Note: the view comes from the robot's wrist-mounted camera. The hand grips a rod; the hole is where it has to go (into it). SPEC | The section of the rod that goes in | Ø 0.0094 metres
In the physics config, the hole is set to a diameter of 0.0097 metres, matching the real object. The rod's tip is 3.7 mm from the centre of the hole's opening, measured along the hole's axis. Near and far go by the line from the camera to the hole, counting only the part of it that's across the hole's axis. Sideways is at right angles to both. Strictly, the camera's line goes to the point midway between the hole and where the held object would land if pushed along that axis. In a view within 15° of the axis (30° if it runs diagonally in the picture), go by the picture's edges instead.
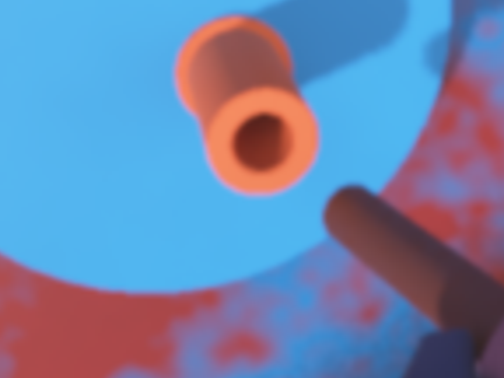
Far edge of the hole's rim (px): (276, 168)
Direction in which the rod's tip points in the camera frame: [-0.50, -0.15, 0.85]
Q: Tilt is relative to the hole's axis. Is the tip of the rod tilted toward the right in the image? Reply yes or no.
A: no
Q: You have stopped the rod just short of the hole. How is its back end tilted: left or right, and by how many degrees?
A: Right, 13°
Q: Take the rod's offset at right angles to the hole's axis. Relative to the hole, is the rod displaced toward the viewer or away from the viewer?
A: Away from the viewer
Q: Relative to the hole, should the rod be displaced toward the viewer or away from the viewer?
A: Toward the viewer
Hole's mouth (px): (264, 142)
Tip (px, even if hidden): (347, 210)
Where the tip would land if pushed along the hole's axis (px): (342, 202)
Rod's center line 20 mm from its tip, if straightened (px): (377, 266)
